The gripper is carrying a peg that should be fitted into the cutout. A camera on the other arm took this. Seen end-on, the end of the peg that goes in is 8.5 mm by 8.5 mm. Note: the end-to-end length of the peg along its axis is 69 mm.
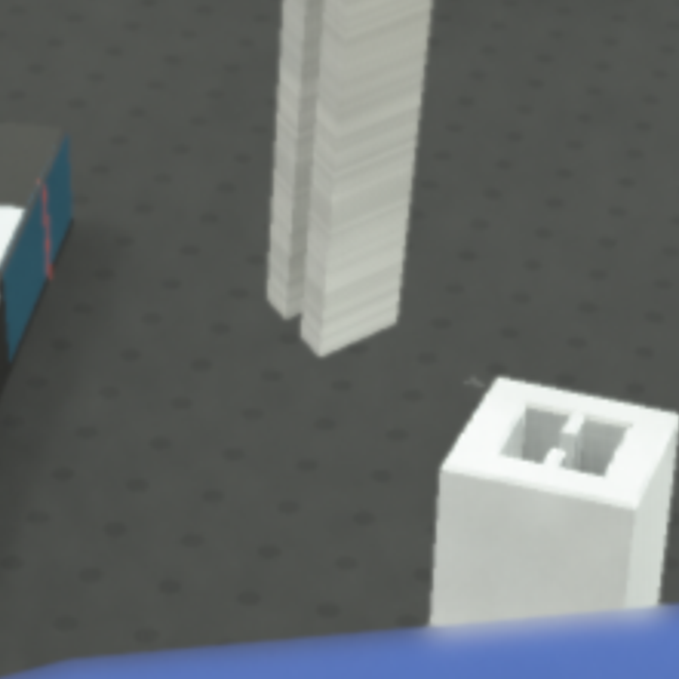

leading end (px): [331, 314]
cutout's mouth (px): [563, 438]
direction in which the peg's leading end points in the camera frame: [-0.17, 0.62, 0.76]
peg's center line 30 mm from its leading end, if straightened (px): [343, 4]
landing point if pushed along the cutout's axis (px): [330, 333]
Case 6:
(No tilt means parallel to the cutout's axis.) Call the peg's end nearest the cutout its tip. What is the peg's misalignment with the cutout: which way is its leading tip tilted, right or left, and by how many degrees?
Left, 3 degrees
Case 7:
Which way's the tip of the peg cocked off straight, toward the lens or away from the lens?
Away
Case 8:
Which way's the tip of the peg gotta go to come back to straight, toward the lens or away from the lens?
Toward
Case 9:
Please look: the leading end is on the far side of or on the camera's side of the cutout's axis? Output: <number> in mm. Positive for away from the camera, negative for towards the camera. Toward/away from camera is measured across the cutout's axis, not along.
16
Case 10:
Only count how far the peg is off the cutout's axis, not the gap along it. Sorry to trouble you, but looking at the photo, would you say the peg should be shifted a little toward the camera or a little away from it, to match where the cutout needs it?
toward
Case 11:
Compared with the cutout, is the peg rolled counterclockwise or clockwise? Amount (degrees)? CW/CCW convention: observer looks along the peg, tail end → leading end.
clockwise, 36 degrees
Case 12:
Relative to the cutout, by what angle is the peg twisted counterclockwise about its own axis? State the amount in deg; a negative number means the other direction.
-36
